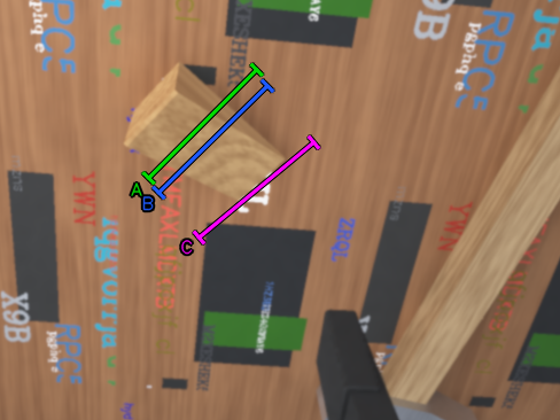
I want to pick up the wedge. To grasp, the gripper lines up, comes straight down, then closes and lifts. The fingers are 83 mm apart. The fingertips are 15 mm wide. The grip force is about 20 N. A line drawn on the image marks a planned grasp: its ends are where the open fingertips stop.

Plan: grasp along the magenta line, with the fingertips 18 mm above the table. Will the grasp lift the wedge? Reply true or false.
false
